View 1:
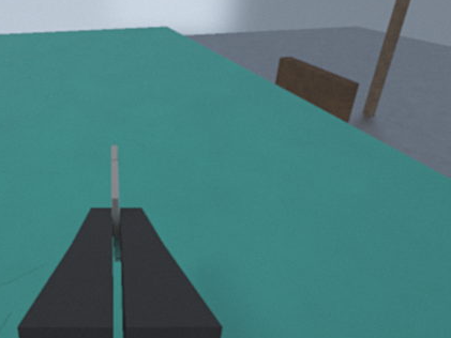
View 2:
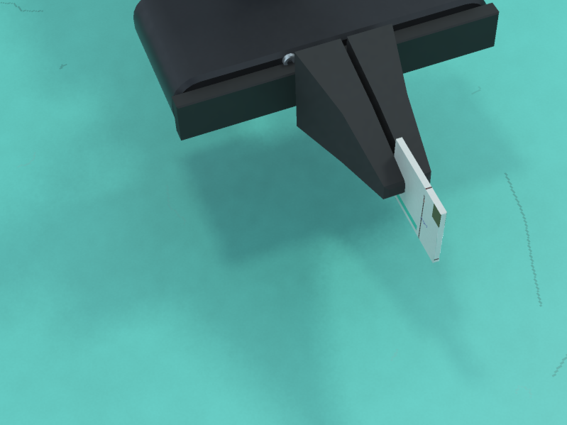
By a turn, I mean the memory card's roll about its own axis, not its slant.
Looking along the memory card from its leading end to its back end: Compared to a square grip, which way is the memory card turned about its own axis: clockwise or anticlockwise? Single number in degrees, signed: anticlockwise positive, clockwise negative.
-2
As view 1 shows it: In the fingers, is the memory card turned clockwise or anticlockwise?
anticlockwise
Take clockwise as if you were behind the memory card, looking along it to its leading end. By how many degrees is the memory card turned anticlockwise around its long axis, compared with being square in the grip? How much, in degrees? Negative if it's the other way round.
2
